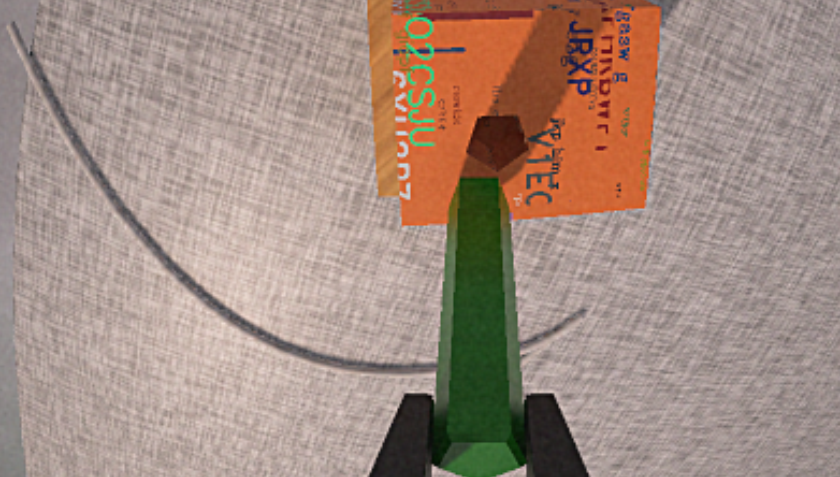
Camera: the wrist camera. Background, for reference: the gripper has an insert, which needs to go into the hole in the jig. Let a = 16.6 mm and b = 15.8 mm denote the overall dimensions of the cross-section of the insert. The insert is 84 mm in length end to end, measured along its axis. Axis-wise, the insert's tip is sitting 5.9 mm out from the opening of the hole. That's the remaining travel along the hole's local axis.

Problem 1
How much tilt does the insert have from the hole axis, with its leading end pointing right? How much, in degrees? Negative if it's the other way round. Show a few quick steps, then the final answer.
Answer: Leading end at (479, 196)
50 mm back along its center line: (479, 325)
If it were straight, that would be at (507, 306)
The difference has a component of 34.0 px left
At about 4.89 px/mm, that's 34.0 / 4.89 = 7.0 mm
Its rear end leans asin(7.0 / 50) = 8° that way, so its leading end points right
Final answer: 8
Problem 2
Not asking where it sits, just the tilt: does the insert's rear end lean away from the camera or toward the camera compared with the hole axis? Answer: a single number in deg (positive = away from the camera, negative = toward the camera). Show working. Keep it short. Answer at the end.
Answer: Leading end at (479, 196)
50 mm back along its center line: (479, 325)
If it were straight, that would be at (507, 306)
The difference has a component of 11.9 px away from the camera
At about 3.72 px/mm, that's 11.9 / 3.72 = 3.2 mm
Its rear end leans asin(3.2 / 50) = 4° that way, so its leading end points toward the camera
Final answer: 4
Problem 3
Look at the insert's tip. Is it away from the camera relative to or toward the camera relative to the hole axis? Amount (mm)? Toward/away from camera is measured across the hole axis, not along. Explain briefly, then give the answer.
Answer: Leading end at (479, 196), hole at (497, 141)
Gap along the axis ≈ 5.9 mm
Pushed straight in, it lands at (476, 187)
Its miss has a component of 37.6 px away from the camera
Scale that way ≈ 3.24 px/mm
Offset = 37.6 / 3.24 = 11.6 mm
Final answer: away, 11.6 mm
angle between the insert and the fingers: 0 degrees
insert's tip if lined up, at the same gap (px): (500, 149)
